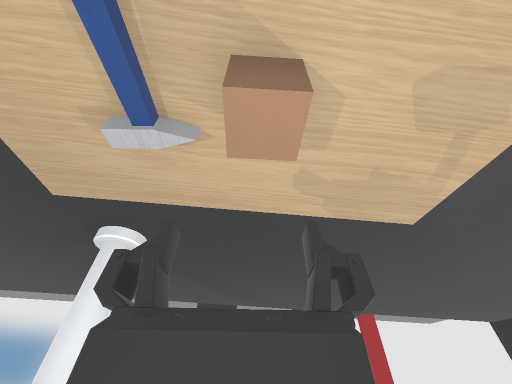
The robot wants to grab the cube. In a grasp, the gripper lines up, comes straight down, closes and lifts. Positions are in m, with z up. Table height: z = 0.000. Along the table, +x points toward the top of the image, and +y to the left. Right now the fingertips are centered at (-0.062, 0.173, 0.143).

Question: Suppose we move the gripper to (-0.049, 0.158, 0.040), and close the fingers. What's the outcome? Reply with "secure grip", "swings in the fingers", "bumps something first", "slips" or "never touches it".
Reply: secure grip
